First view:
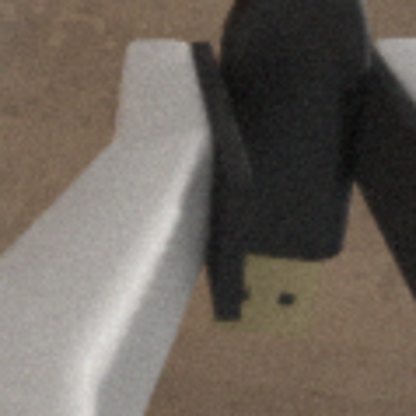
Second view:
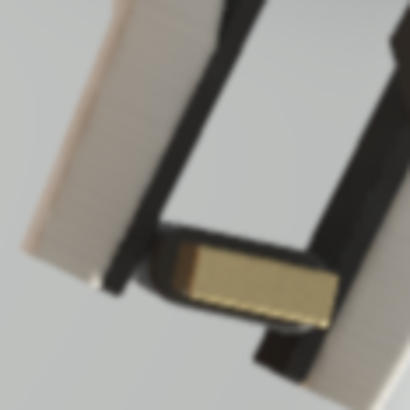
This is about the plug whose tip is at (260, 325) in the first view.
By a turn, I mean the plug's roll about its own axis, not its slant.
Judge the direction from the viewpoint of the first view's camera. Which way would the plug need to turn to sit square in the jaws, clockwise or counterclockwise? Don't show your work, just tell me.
counterclockwise
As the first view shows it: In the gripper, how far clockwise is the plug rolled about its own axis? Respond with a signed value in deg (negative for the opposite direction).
+14
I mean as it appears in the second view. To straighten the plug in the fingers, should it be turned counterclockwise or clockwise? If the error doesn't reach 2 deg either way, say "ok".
clockwise
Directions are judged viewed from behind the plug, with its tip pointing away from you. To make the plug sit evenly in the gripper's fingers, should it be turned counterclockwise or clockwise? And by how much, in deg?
counterclockwise, 14 deg
